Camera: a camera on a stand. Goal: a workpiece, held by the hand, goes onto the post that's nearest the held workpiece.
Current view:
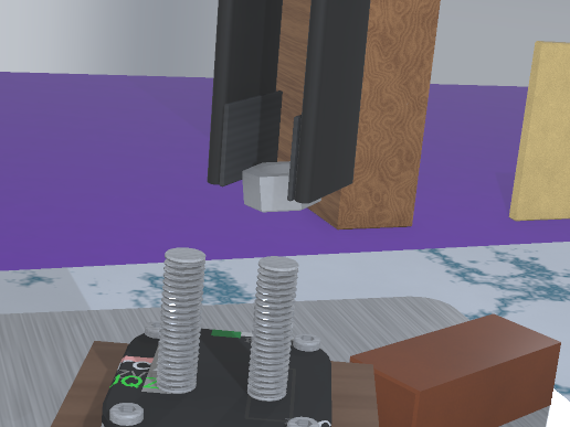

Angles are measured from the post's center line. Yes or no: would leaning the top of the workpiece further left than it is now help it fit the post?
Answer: no
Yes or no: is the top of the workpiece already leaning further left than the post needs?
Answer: yes
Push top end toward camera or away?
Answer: toward
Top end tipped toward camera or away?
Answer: away
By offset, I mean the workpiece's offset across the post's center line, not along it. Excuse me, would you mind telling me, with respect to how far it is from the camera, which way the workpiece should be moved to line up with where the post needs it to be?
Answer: Nearer the camera
